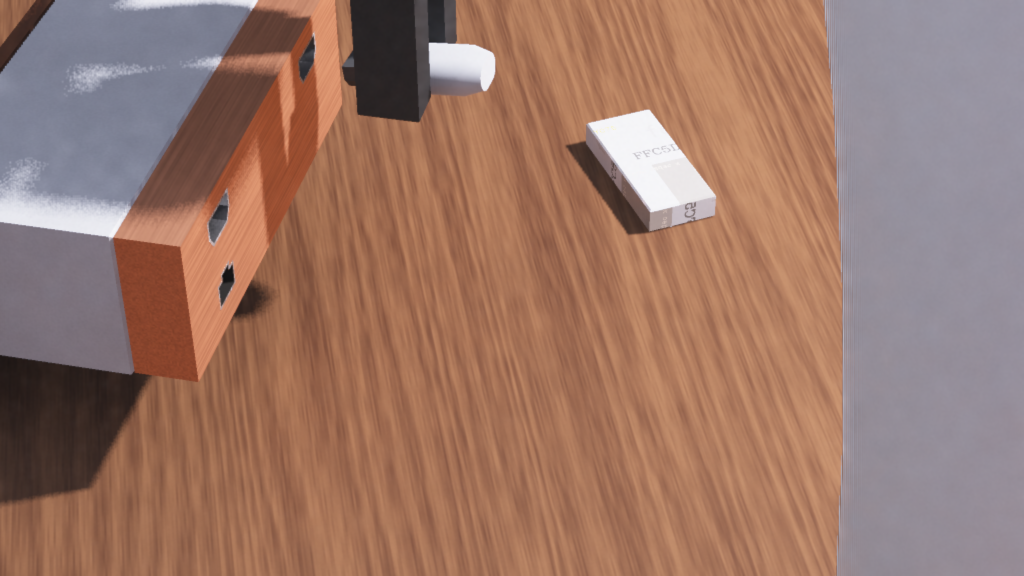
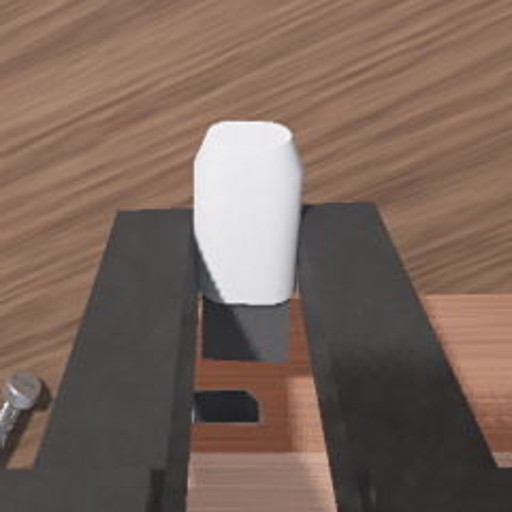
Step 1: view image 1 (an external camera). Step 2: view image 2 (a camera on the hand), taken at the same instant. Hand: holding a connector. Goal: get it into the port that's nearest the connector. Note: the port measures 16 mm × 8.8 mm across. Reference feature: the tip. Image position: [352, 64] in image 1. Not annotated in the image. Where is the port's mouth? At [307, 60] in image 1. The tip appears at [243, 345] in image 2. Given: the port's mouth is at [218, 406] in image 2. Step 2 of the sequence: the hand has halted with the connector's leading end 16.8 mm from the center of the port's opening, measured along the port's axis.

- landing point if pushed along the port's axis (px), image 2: [248, 421]
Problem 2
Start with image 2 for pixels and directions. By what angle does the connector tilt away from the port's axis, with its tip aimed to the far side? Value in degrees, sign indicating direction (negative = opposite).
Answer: 7
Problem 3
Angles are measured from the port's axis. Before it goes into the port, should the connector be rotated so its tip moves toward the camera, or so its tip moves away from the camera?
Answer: It should be rotated so its tip moves toward the camera.
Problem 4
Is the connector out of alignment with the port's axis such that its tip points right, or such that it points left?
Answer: left
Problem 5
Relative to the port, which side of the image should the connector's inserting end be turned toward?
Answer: Right
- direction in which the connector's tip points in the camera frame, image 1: [-0.95, -0.08, 0.31]
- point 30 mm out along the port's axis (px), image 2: [209, 271]
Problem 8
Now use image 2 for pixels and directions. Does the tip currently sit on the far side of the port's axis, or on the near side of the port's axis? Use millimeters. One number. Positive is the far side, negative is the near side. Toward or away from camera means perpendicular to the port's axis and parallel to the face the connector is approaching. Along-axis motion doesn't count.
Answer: -4.4
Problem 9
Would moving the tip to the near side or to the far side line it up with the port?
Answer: far side
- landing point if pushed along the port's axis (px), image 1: [300, 58]
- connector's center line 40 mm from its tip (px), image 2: [248, 159]
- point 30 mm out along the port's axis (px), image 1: [398, 71]
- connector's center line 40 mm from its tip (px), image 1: [473, 70]
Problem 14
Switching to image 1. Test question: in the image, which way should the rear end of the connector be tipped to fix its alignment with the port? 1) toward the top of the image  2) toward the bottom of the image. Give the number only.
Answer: 2
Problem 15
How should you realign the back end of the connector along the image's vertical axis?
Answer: Tilt it down
